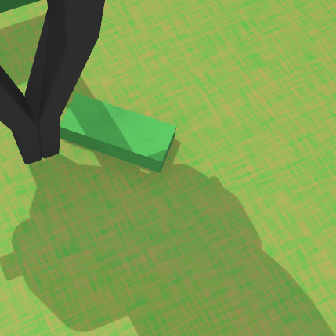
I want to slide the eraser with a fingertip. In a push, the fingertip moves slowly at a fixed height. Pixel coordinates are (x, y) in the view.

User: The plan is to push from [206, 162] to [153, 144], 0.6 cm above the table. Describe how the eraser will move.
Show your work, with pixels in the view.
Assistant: In the view, it goes mostly left.
The center of mass is at [117, 132].
The push's line passes through the center of mass.
Pushing left, through the center of mass, slides it with almost no turn.
Answer: It slides along with almost no turn.
